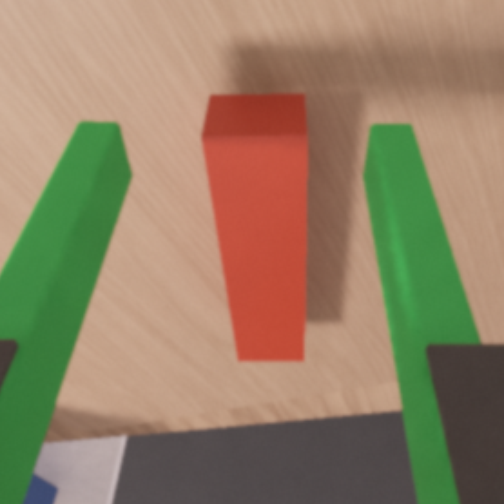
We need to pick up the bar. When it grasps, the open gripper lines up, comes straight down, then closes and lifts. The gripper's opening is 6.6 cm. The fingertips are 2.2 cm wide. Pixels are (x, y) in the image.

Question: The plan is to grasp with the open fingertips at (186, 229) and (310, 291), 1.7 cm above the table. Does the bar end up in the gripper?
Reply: No
